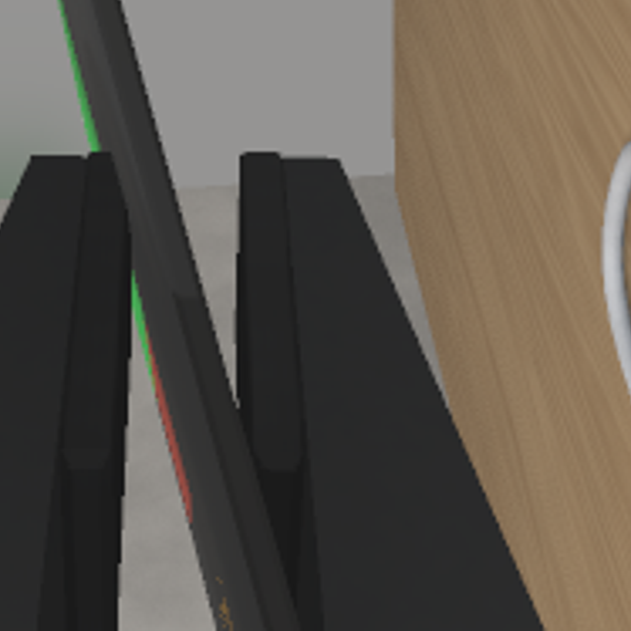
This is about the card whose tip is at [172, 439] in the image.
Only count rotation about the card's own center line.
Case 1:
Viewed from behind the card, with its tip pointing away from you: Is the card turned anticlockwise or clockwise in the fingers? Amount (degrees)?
16.7° anticlockwise
